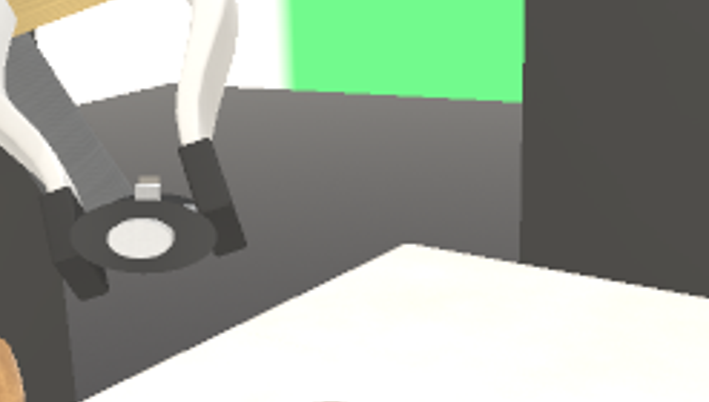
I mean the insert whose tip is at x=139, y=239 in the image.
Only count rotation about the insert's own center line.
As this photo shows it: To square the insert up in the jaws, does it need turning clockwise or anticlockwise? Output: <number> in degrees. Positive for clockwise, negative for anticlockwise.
-19
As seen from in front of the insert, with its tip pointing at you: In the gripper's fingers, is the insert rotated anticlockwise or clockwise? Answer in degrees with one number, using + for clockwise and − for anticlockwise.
+19
